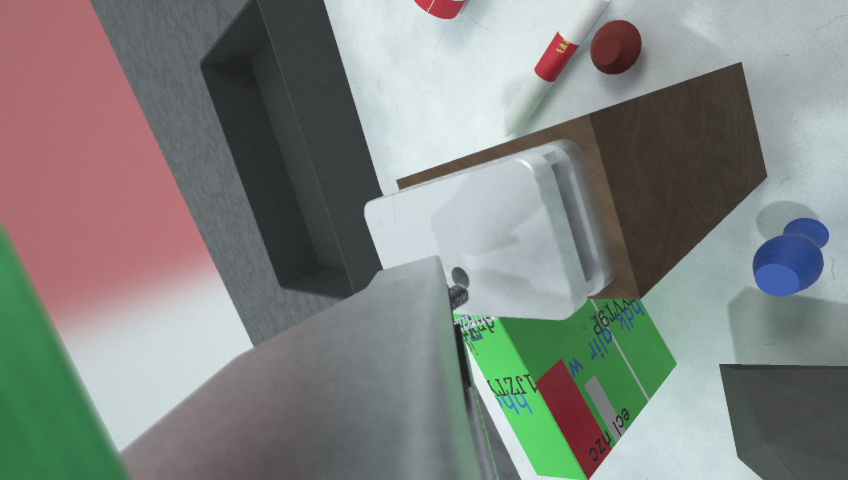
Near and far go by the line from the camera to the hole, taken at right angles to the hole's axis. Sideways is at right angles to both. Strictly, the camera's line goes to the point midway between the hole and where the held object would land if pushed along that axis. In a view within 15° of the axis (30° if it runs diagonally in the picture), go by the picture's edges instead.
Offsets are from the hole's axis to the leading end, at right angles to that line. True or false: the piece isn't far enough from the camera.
True

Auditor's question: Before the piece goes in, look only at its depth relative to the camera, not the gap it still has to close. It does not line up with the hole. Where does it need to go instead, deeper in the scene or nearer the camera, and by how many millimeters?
Deeper in the scene, 4.8 mm

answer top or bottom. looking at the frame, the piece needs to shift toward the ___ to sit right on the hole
top
